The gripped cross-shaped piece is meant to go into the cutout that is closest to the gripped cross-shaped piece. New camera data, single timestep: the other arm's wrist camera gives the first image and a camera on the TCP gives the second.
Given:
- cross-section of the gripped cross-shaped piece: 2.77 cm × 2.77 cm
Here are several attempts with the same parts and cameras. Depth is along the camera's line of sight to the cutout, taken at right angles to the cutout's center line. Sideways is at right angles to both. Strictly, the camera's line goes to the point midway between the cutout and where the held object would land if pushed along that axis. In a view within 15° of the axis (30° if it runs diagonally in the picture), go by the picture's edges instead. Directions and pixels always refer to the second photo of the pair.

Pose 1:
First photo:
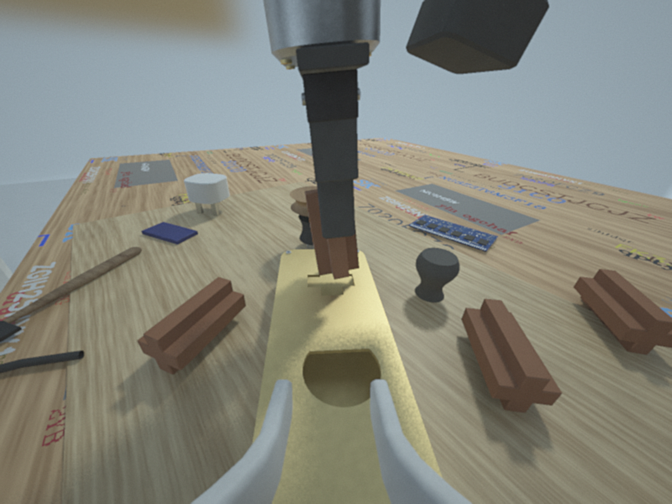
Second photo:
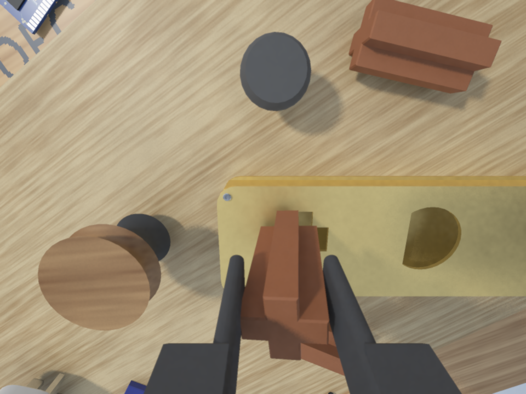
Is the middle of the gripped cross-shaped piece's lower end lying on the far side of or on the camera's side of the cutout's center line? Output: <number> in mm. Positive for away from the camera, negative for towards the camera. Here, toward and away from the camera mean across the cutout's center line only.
-7

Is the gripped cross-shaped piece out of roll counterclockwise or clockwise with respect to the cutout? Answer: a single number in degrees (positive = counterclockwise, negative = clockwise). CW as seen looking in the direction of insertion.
5

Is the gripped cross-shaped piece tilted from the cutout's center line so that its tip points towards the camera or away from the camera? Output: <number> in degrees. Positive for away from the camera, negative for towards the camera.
-6

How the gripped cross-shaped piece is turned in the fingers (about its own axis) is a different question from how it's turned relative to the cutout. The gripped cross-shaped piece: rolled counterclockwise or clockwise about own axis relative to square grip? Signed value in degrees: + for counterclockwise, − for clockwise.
5

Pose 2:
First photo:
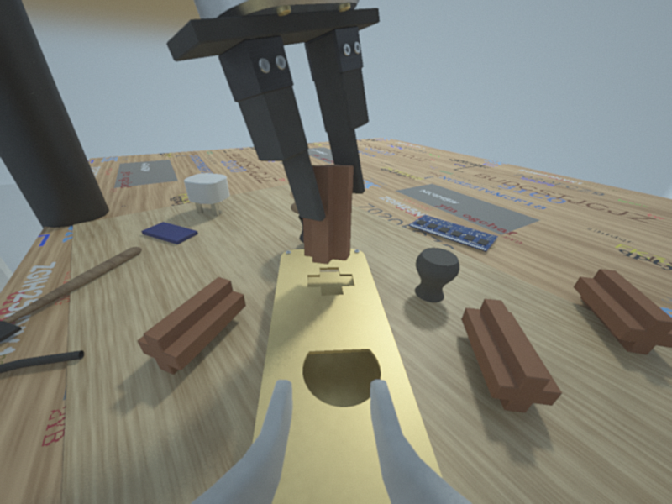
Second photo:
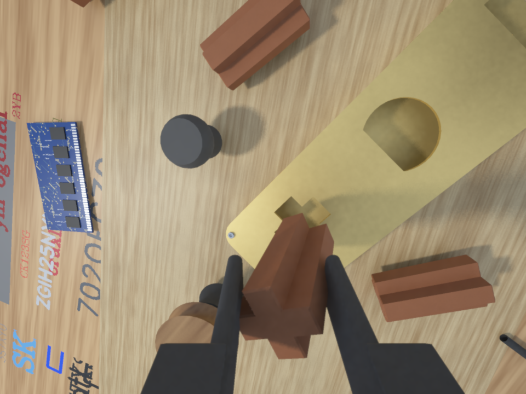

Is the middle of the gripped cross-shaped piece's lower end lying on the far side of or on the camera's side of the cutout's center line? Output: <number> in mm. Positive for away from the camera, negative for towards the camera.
2

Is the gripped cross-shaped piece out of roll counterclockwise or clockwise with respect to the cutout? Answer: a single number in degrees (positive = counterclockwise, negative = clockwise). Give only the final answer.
-22

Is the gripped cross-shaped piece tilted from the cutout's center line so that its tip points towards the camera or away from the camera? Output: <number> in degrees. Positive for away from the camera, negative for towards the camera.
-9

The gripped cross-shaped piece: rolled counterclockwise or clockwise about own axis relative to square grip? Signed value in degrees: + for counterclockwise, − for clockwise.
26

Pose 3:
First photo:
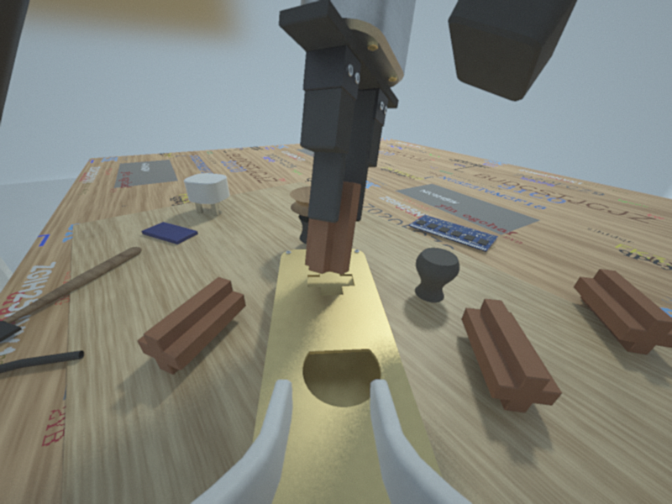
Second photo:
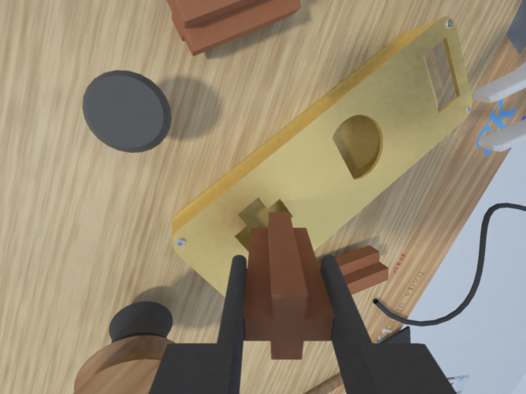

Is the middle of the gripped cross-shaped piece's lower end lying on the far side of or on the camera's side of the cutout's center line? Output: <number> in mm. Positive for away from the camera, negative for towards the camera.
3

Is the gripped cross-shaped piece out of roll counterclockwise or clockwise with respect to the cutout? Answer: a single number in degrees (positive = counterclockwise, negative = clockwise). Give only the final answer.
-35

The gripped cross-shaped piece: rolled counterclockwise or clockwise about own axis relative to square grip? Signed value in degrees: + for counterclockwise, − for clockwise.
0

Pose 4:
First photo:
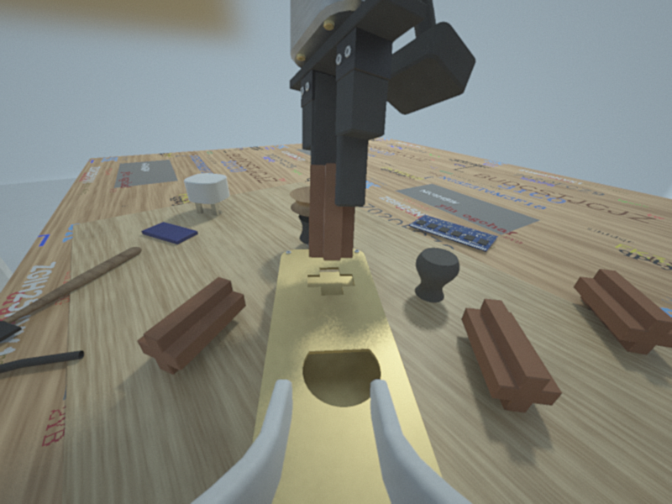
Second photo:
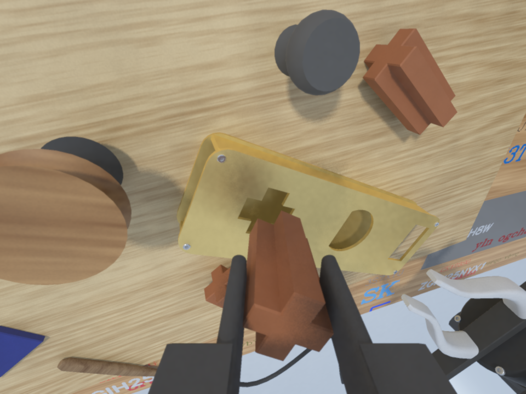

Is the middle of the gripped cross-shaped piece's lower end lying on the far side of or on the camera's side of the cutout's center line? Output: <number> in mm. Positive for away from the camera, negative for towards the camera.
0

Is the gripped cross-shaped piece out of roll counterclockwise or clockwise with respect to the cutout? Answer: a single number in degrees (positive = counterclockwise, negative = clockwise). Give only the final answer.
0

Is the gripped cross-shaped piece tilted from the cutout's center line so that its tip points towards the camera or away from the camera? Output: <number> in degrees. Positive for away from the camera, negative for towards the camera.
17

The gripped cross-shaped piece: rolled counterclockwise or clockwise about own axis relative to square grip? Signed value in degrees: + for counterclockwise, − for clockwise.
-25
